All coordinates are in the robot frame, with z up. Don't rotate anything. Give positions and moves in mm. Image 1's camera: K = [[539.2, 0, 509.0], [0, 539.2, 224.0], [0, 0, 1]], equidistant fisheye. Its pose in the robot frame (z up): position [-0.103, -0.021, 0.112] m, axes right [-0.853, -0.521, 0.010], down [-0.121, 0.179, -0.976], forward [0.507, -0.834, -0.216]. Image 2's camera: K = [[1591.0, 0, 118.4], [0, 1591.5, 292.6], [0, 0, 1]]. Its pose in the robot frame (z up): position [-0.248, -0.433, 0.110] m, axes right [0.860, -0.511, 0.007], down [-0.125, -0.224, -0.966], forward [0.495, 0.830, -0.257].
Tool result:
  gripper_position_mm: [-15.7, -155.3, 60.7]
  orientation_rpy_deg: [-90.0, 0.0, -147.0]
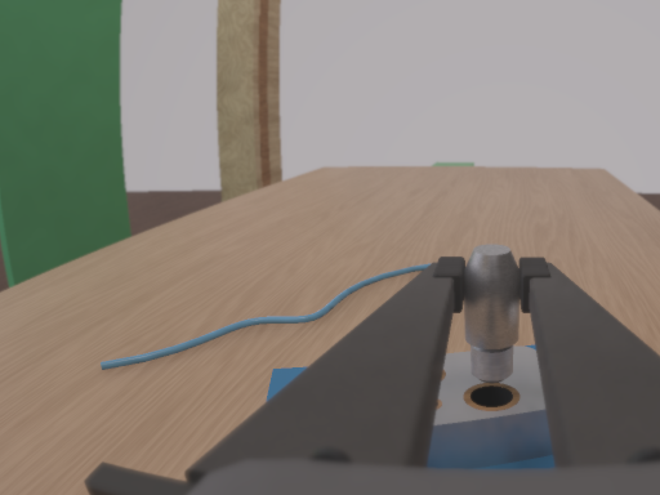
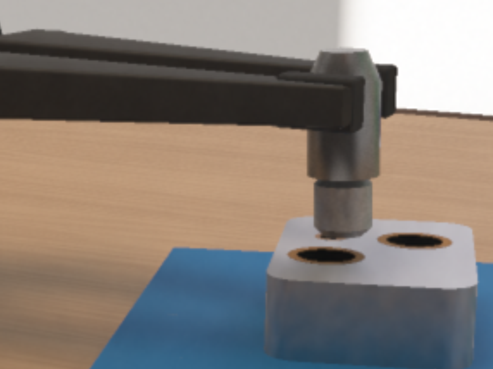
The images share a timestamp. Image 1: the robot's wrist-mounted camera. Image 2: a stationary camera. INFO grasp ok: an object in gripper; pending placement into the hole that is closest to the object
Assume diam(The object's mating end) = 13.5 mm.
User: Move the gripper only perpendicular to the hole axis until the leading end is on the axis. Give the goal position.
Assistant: [-17.7, -152.1, 60.7]
